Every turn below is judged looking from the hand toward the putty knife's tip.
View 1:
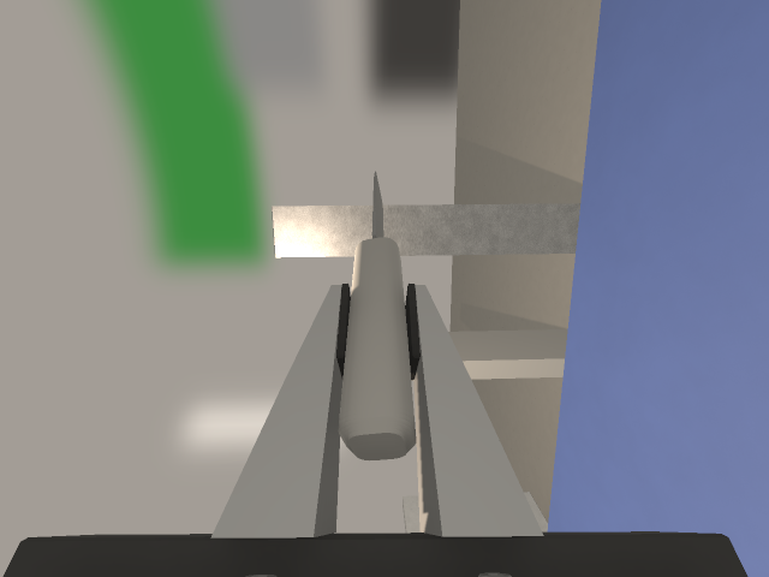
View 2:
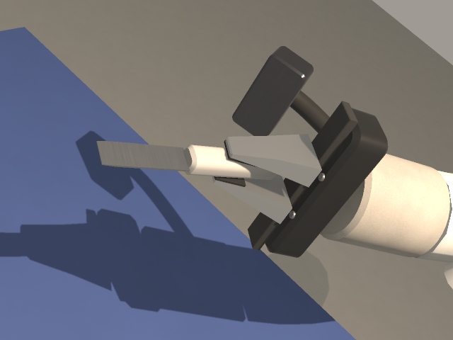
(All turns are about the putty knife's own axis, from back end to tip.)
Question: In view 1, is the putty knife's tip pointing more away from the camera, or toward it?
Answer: away
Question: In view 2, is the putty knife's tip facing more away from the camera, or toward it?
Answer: toward
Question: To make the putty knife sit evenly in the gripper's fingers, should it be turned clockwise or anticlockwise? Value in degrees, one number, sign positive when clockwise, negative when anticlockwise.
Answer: 11
